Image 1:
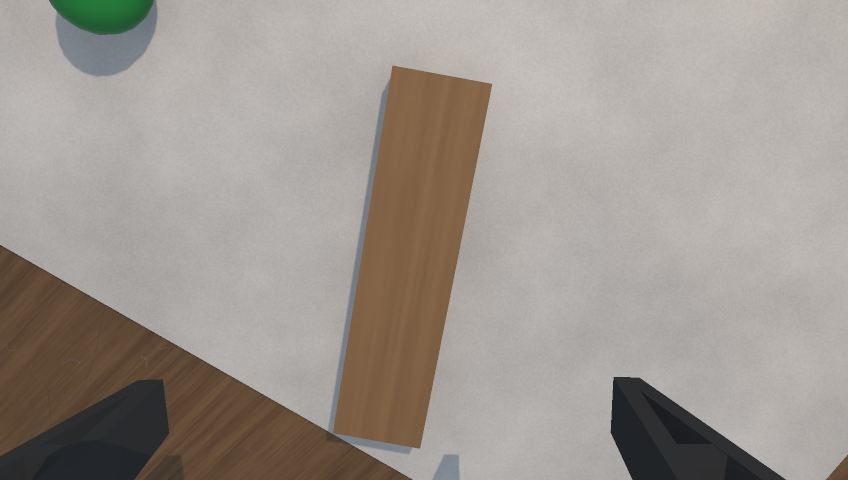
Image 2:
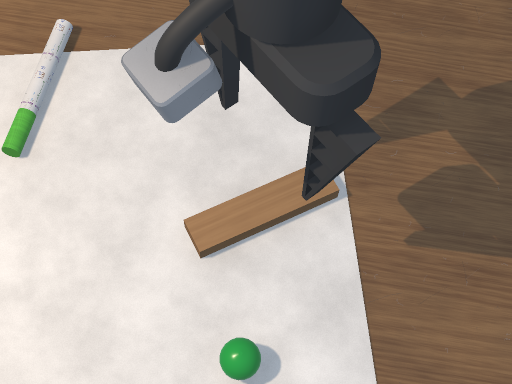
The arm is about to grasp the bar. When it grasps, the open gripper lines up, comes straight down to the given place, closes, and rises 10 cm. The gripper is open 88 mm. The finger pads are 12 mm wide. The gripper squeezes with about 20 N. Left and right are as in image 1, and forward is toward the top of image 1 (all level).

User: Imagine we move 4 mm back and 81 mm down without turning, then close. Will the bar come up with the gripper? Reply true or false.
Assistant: false

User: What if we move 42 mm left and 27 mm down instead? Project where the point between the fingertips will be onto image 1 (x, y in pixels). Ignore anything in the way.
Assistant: (221, 351)

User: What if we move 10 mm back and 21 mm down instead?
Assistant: (394, 402)
